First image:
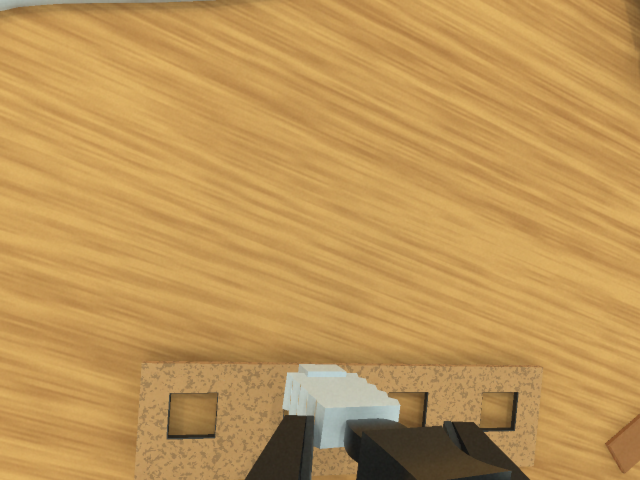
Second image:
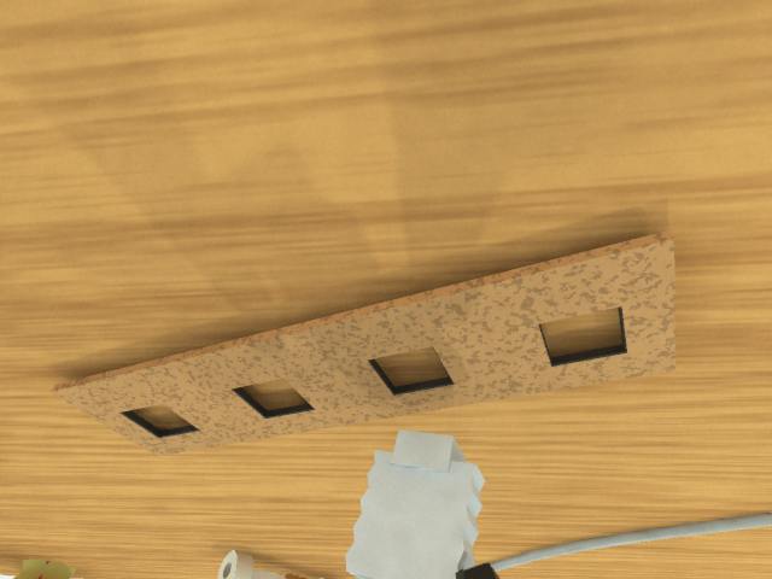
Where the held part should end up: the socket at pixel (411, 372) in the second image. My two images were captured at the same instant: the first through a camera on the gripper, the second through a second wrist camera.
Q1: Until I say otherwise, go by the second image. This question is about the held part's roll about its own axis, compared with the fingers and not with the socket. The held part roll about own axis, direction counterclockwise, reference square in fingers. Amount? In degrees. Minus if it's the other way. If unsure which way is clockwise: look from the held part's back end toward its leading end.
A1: -7
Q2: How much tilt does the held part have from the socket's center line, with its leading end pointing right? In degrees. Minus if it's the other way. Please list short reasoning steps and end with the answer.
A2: Leading end at [433, 443]
20 mm back along its center line: [416, 527]
If it were straight, that would be at [434, 527]
The difference has a component of 17.8 px left
At about 4.43 px/mm, that's 17.8 / 4.43 = 4.0 mm
Its back end leans asin(4.0 / 20) = 12° that way, so its leading end points right
Final answer: 12
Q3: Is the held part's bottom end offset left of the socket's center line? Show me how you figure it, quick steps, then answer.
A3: Leading end at [433, 443], socket at [411, 372]
Gap along the axis ≈ 11.0 mm
Pushed straight in, it lands at [432, 404]
Its miss has a component of 20.8 px right
Scale that way ≈ 3.88 px/mm
Offset = 20.8 / 3.88 = 5.4 mm
Final answer: no
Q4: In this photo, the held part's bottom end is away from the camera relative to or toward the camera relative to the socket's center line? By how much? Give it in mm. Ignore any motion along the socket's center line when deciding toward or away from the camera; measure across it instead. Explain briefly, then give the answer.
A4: The second image: leading end at [433, 443], socket at [411, 372]
The first image: leading end at [314, 384], socket at [305, 414]
Let g be the gap along the axis, d the offset away from the second image's camera, and s the offset to the right in the second image
s ≈ 5.3 mm
In the second image it looks 17.5 mm out along the axis: 0.83 g + 0.56 d - 0.02 s = 17.5
In the first image it looks -8.0 mm out along the axis: 0.47 g - 0.66 d - 0.59 s = -8.0
Solving: g = 11.0 mm, d = 15.2 mm
Final answer: 15.2 mm away
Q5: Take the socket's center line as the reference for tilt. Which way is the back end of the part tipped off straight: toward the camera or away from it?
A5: The back end is tipped away from the camera.
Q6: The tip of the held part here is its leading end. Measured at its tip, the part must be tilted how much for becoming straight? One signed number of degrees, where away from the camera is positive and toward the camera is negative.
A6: +7°
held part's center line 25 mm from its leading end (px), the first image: [349, 414]
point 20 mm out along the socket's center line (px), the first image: [314, 443]
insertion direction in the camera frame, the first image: [-0.19, -0.05, 0.98]
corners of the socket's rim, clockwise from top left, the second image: [369, 360], [431, 347], [453, 384], [394, 394]
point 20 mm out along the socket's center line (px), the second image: [410, 449]
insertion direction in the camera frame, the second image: [0.05, -0.72, 0.69]
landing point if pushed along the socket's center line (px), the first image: [309, 372]
